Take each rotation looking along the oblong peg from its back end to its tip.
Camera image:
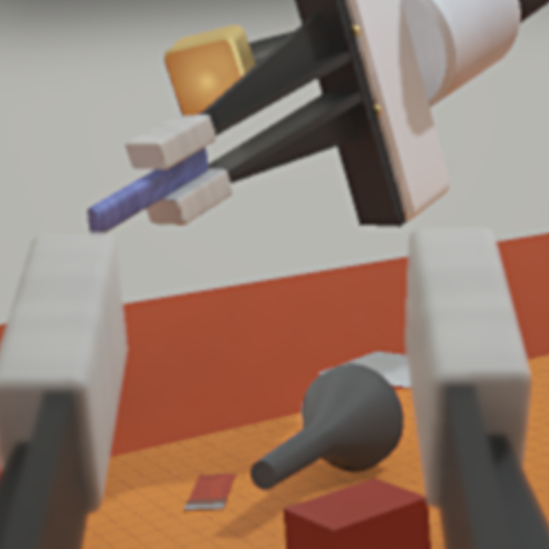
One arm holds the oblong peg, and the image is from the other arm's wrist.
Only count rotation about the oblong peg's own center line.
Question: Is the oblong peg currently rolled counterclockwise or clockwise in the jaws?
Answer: counterclockwise
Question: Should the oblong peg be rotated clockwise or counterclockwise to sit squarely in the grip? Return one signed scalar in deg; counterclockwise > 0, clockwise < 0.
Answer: -19.5
